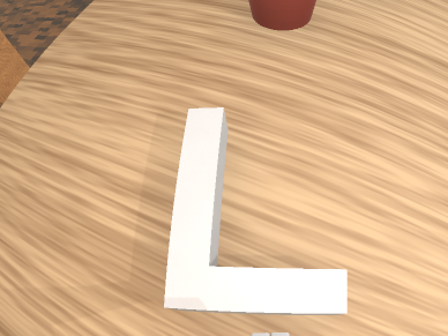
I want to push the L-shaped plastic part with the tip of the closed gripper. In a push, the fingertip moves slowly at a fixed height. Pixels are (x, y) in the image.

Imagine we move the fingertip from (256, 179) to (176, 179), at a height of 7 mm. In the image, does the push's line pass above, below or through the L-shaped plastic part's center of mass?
Above it

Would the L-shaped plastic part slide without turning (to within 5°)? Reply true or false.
false
